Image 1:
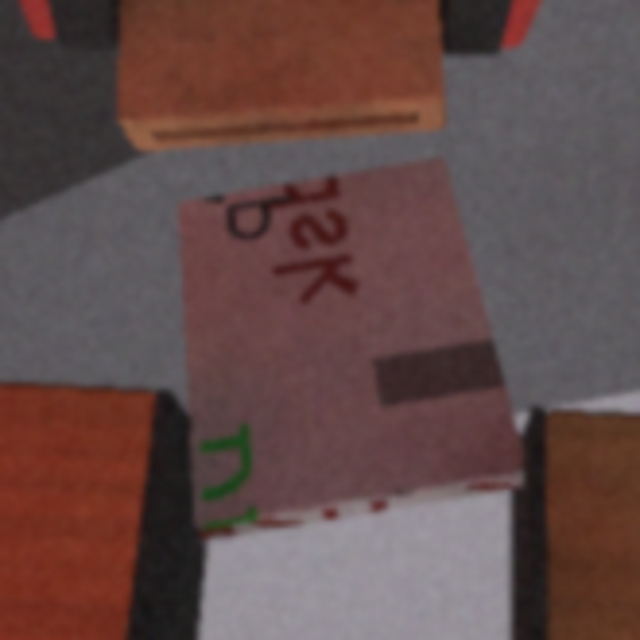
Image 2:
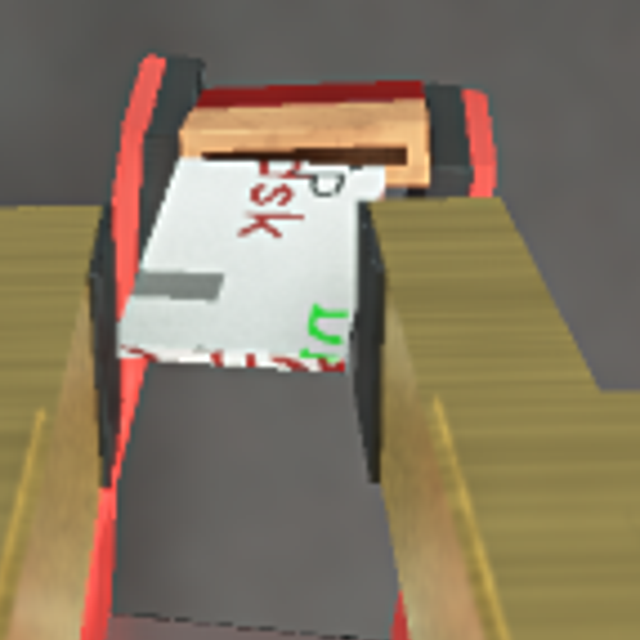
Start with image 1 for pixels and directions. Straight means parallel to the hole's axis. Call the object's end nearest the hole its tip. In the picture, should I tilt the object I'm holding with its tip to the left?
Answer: No
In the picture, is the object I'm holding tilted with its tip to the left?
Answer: Yes
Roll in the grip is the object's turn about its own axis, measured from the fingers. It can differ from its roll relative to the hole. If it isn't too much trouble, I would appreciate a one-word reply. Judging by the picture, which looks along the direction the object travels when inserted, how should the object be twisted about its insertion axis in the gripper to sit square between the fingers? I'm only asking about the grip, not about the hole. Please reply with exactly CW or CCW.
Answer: CW
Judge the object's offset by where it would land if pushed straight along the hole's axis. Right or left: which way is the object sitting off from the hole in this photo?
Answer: right
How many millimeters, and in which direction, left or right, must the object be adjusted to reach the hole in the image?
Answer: 2.3 mm, left
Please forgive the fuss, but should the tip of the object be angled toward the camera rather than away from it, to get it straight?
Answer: Yes
